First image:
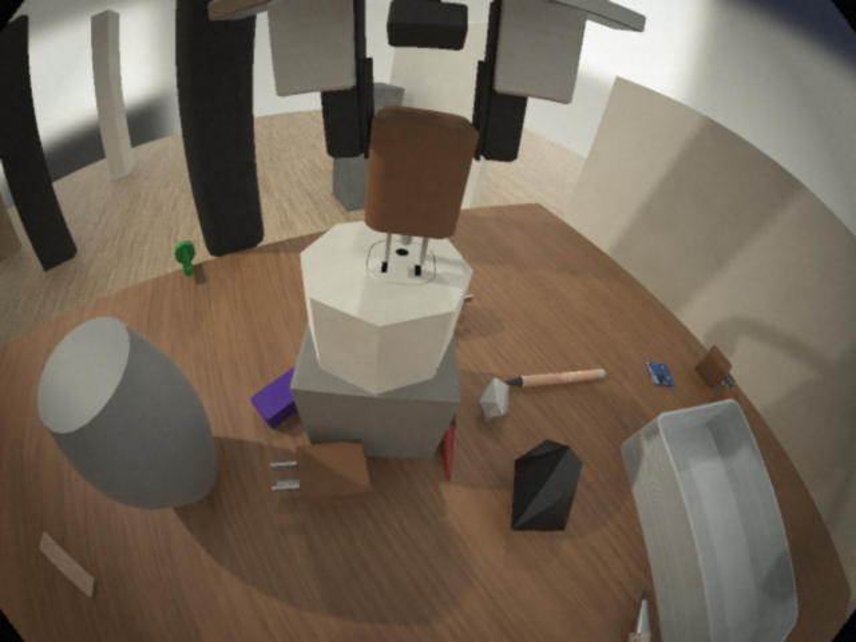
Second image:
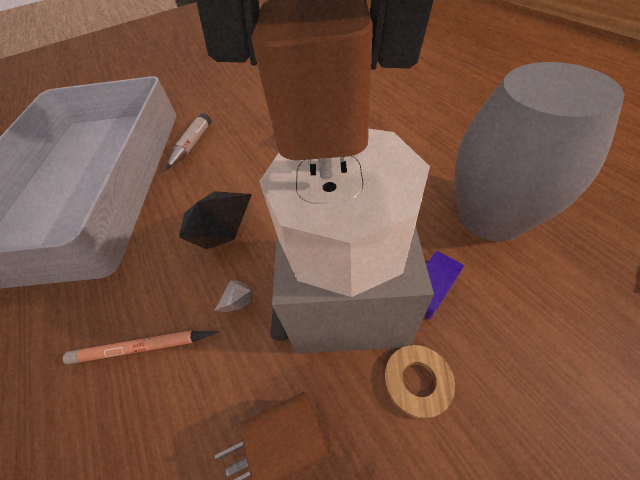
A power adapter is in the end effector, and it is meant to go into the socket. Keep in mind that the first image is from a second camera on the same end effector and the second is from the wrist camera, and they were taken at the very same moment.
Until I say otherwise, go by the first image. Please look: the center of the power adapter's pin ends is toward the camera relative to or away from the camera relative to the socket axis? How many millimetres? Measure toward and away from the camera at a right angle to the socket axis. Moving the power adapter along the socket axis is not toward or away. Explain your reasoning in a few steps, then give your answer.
The first image: tip at (405, 251), socket at (401, 260)
The second image: tip at (326, 166), socket at (328, 176)
Let g be the gap along the axis, d the offset away from the first image's camera, and s the offset to the right in the first image
s ≈ 0.8 mm
In the first image it looks 3.8 mm out along the axis: 0.81 g + 0.58 d = 3.8
In the second image it looks 4.2 mm out along the axis: 0.74 g - 0.67 d + 0.05 s = 4.2
Solving: g = 5.1 mm, d = -0.6 mm
=> toward, 0.6 mm
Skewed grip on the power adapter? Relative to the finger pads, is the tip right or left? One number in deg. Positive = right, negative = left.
-7
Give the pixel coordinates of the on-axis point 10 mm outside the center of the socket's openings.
(404, 239)
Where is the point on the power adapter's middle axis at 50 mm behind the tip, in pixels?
(425, 119)
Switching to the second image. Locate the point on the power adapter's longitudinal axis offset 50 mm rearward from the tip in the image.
(311, 17)
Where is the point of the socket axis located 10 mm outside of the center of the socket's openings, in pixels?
(327, 156)
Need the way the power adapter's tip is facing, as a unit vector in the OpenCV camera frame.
[0.09, 0.59, 0.80]
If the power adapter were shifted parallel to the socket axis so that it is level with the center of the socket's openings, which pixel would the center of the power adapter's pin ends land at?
(326, 175)
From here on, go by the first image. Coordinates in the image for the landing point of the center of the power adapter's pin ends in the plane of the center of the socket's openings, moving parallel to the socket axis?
(403, 261)
